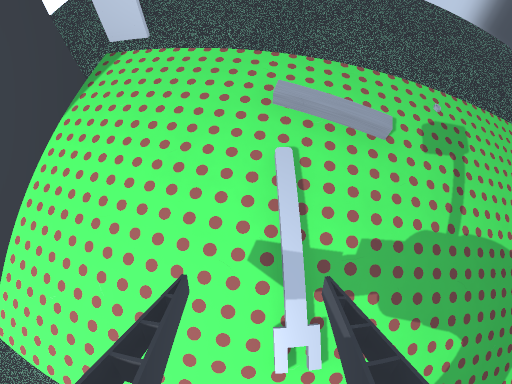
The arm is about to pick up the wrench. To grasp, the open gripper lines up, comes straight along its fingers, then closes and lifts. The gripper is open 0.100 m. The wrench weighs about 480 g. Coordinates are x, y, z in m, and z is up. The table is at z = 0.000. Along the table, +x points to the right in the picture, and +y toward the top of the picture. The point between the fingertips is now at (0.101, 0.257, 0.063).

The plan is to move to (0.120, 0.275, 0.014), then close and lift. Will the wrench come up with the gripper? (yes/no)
yes
